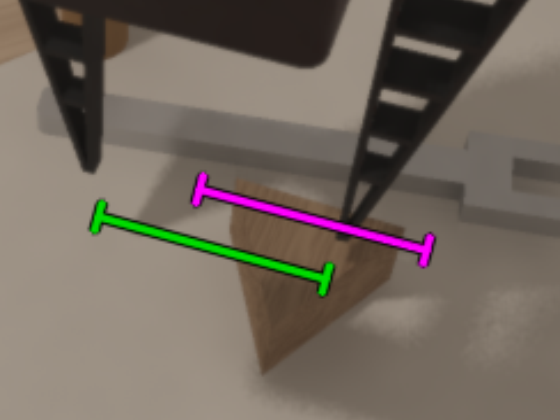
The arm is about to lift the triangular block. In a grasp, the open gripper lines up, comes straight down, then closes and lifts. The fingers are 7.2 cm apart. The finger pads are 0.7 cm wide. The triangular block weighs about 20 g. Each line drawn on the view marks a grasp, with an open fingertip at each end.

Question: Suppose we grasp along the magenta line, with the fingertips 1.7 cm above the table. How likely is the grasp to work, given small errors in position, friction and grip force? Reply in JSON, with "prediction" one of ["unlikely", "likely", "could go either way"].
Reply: {"prediction": "likely"}
